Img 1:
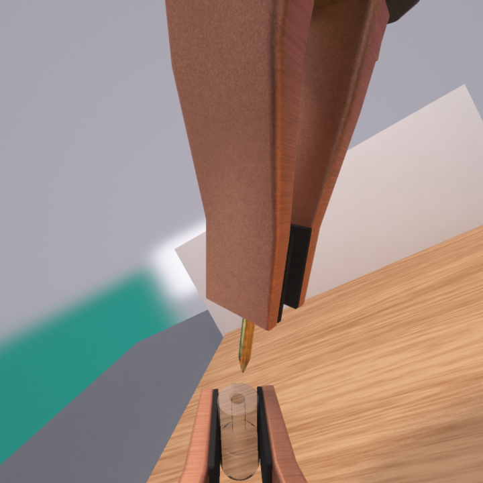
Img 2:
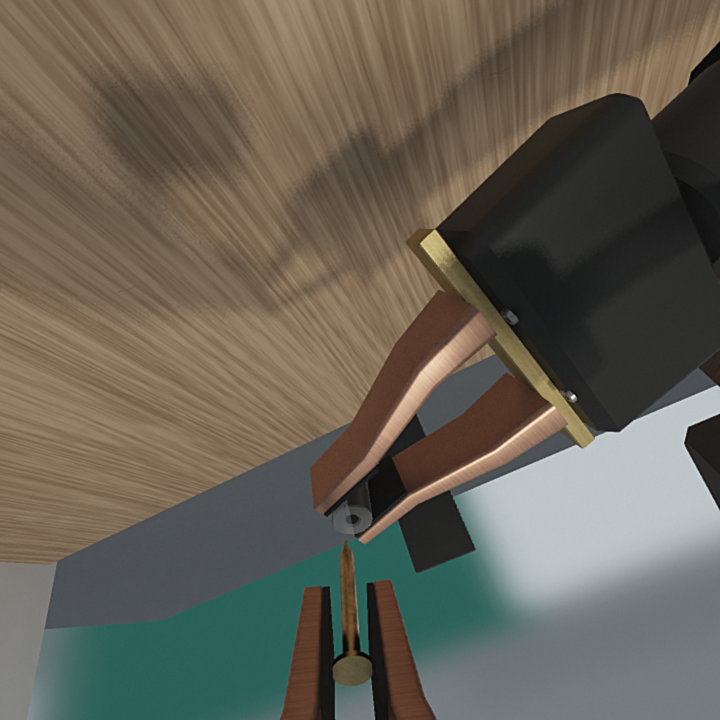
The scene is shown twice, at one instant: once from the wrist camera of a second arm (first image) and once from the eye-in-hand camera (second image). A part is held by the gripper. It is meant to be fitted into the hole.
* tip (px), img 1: (242, 372)
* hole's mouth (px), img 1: (237, 396)
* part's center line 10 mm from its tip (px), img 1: (246, 344)
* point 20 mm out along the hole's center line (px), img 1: (235, 336)
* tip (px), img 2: (345, 540)
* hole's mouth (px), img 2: (352, 520)
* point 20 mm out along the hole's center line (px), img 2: (357, 584)
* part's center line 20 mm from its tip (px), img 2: (349, 604)
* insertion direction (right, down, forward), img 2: [-0.08, -0.43, 0.90]
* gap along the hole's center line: 7.0 mm
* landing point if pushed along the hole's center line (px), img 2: (344, 520)
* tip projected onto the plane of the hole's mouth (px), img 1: (243, 392)

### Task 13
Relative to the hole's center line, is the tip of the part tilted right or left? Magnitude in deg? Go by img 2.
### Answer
0 degrees

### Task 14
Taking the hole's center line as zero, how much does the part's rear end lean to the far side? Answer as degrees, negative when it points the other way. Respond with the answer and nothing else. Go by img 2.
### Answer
-9

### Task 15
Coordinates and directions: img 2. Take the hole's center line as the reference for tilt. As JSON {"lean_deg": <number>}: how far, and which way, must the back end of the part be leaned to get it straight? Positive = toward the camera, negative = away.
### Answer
{"lean_deg": -9}

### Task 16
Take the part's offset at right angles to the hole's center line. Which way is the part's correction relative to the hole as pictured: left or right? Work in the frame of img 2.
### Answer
Right

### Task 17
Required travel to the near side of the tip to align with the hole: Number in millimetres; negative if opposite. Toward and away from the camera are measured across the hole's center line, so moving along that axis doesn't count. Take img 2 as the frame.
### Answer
-0.3
